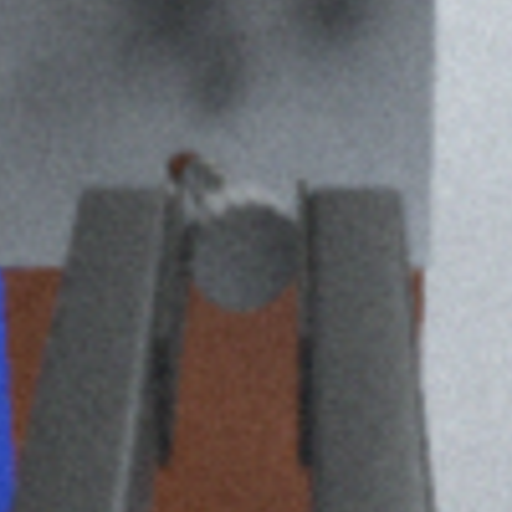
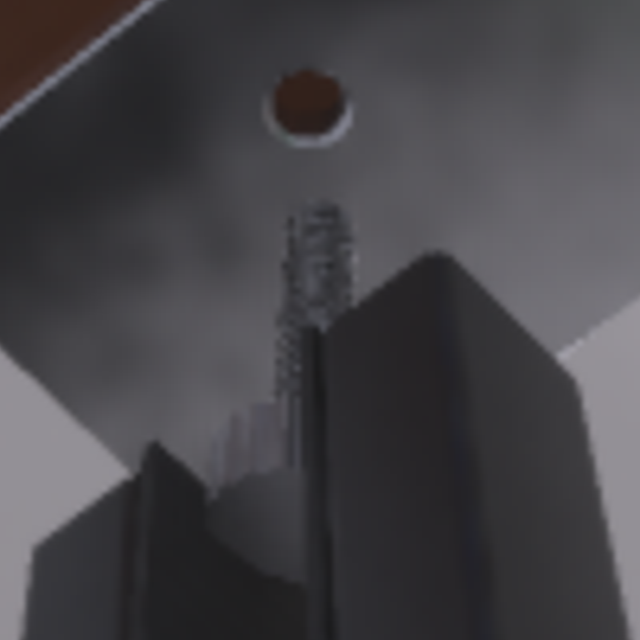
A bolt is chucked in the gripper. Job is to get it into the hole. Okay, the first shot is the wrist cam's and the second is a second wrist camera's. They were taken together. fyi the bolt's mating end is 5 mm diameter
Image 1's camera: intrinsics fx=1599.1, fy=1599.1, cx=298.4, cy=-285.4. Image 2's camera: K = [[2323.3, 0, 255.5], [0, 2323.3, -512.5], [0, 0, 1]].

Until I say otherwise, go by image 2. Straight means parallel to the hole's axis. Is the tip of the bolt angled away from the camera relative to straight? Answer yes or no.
no

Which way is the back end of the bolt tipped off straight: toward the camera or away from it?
The back end is tipped away from the camera.

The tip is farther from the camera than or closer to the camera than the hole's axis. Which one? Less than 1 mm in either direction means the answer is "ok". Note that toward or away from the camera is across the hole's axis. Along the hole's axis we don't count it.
Farther

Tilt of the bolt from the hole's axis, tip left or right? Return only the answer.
Right

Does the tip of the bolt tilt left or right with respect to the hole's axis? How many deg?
5° right

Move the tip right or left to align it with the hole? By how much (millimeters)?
0.6 mm left

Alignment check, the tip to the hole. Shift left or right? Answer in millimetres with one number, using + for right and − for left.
-0.6
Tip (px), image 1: x=204, y=174
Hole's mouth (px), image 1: x=187, y=174
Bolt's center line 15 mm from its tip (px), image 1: x=232, y=227
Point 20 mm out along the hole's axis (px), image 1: x=175, y=277
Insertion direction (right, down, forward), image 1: [0.00, -0.29, 0.96]
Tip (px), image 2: x=322, y=222
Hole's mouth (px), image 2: x=308, y=108
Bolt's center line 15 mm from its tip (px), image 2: x=310, y=419
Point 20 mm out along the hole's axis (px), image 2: x=315, y=282
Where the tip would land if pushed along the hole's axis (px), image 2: x=319, y=168
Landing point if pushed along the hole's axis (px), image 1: x=207, y=144

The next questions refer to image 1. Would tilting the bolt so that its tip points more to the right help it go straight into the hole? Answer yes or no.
yes

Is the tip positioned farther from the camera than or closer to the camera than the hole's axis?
Closer

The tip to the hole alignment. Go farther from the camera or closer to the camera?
Farther
